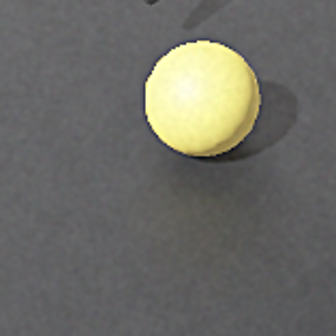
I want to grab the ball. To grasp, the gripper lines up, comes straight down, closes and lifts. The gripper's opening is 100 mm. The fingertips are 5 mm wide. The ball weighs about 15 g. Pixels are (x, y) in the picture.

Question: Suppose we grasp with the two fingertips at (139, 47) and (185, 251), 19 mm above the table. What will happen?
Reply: A finger catches its edge, and pushes it aside.
